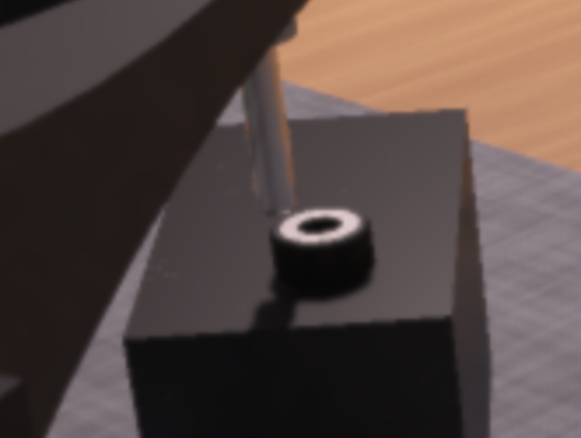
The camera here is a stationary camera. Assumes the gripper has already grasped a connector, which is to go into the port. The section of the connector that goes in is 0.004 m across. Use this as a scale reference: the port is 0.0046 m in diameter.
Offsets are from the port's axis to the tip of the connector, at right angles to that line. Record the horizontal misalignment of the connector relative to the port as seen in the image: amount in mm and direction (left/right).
4 mm left
